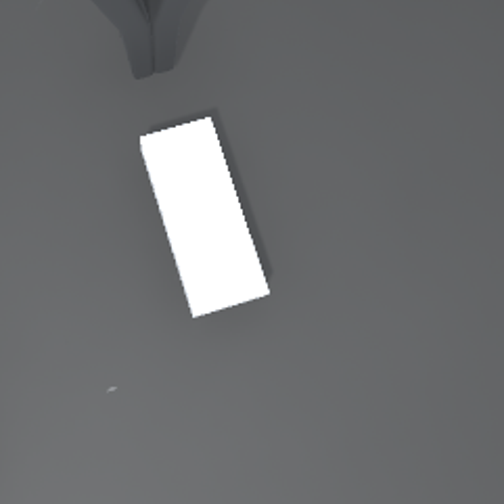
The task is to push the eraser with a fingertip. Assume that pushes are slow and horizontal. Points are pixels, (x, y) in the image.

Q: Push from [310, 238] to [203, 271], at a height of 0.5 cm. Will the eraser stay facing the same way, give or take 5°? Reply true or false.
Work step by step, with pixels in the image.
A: In the image, it goes mostly left.
The center of mass is at [201, 217].
The push's line passes below the center of mass.
Pushing left, below the center of mass, turns it clockwise.
Answer: false
